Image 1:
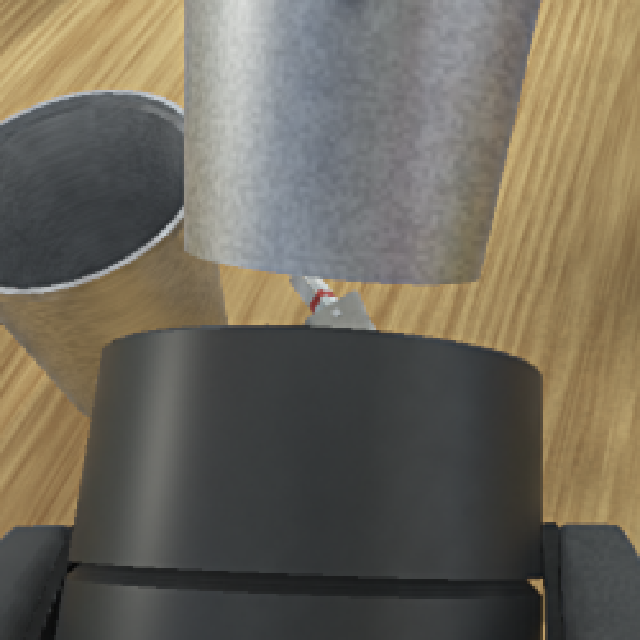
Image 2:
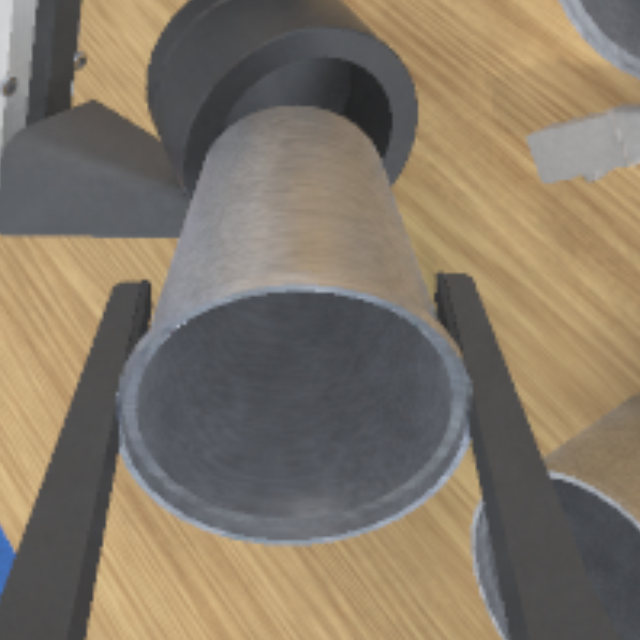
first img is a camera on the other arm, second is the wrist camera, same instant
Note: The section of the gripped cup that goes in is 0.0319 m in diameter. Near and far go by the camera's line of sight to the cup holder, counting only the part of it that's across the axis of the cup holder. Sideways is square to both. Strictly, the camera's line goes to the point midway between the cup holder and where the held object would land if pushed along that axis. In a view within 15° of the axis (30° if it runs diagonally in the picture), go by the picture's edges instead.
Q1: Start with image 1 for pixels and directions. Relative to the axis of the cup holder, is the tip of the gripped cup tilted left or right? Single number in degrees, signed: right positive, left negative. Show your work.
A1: Tip at (334, 260)
20 mm back along its center line: (354, 78)
If it were straight, that would be at (347, 92)
The difference has a component of 5.7 px right
At about 8.9 px/mm, that's 5.7 / 8.9 = 0.6 mm
Its rear end leans asin(0.6 / 20) = 2° that way, so its tip points left
Final answer: -2
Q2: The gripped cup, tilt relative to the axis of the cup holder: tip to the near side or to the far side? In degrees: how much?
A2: 20° to the far side
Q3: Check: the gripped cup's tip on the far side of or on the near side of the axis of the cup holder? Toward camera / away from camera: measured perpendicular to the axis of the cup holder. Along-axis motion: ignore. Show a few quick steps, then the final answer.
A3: Image 1: tip at (334, 260), cup holder at (325, 366)
Image 2: tip at (292, 183), cup holder at (306, 143)
Let g be the gap along the axis, d the offset away from image 1's camera, and s the offset to the right in image 1
s ≈ 0.1 mm
In image 1 it looks 11.1 mm out along the axis: 0.99 g - 0.15 d = 11.1
In image 2 it looks -5.9 mm across the axis (right is positive): 0.88 d - 0.48 s = -5.9
Solving: g = 10.2 mm, d = -6.6 mm
Final answer: Near side
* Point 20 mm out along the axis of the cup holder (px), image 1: (338, 193)
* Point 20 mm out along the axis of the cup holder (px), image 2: (350, 205)
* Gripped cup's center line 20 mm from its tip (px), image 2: (293, 265)
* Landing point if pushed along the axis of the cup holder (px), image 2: (273, 152)
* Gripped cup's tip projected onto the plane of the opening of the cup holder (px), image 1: (326, 357)
